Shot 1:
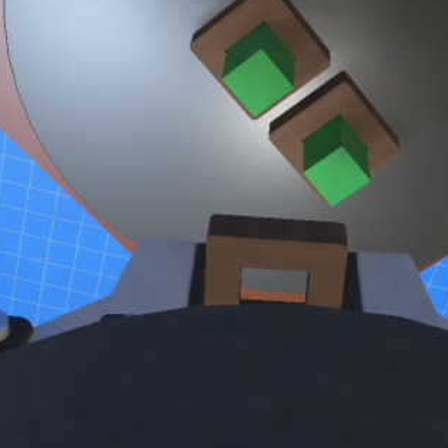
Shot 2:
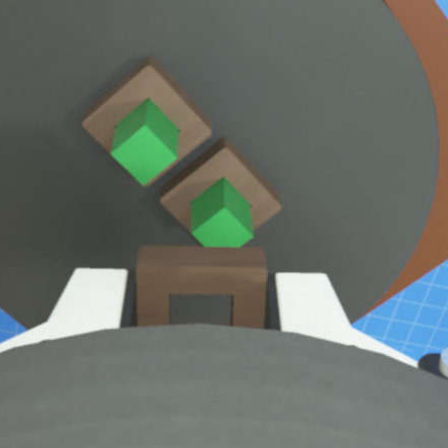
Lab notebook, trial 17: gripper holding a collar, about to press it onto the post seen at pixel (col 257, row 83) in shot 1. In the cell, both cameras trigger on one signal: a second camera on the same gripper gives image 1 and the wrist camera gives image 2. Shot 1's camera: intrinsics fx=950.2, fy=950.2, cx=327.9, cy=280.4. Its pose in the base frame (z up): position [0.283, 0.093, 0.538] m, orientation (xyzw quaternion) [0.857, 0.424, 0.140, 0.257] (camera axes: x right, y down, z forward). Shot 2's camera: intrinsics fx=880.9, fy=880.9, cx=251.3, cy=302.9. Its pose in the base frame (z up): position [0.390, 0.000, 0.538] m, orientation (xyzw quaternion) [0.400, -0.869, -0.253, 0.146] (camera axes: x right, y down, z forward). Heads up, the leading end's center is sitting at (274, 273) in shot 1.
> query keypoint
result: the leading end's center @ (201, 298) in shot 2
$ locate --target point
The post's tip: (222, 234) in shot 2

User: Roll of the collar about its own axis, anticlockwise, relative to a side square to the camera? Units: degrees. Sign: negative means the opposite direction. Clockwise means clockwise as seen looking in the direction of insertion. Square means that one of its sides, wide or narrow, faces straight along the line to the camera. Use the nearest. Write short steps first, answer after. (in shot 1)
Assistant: Across its leading end, its midline runs from (208, 269) to (340, 278)
Square to the camera, that would run from (208, 271) to (340, 276)
So it's rolled about 2° clockwise
So: -2
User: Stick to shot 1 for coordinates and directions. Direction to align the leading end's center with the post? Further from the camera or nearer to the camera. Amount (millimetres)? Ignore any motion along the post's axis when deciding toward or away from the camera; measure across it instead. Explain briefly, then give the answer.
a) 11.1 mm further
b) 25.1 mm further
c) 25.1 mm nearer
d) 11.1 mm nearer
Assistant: Shot 1: leading end at (274, 273), post at (257, 83)
Shot 2: leading end at (201, 298), post at (222, 234)
Let g be the gap along the axis, d the offset away from shot 1's camera, and s the offset to the right in shot 1
s ≈ 4.4 mm
In shot 1 it looks 24.8 mm out along the axis: 0.38 g + 0.92 d - 0.03 s = 24.8
In shot 2 it looks 9.1 mm out along the axis: 0.49 g - 0.87 d - 0.06 s = 9.1
Solving: g = 38.8 mm, d = 11.1 mm
So: d
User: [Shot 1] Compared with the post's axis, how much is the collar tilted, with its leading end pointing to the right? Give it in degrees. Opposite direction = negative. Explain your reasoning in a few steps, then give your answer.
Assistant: Leading end at (274, 273)
10 mm back along its center line: (272, 317)
If it were straight, that would be at (272, 317)
The difference has a component of 0.0 px to the left
At about 7.92 px/mm, that's 0.0 / 7.92 = 0.0 mm
Its back end leans asin(0.0 / 10) = 0° that way
So: 0
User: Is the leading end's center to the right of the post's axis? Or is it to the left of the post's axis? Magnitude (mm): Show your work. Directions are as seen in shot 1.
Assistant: Leading end at (274, 273), post at (257, 83)
Gap along the axis ≈ 38.6 mm
Pushed straight on, it lands at (280, 147)
Its miss has a component of 26.6 px to the right
Scale that way ≈ 6.06 px/mm
Offset = 26.6 / 6.06 = 4.4 mm
So: Right, 4.4 mm
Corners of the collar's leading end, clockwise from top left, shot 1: (210, 212), (346, 221), (333, 330), (206, 322)
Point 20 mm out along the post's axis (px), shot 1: (252, 137)
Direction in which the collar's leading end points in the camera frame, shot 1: [-0.02, -0.56, 0.83]
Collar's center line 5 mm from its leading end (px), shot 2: (201, 317)
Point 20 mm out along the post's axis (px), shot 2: (225, 292)
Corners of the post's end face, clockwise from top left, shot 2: (191, 233), (224, 207), (253, 236), (220, 261)
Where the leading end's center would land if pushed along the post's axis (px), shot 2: (200, 181)
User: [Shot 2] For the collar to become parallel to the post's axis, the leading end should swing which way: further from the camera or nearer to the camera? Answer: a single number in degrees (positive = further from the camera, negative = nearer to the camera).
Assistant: 0
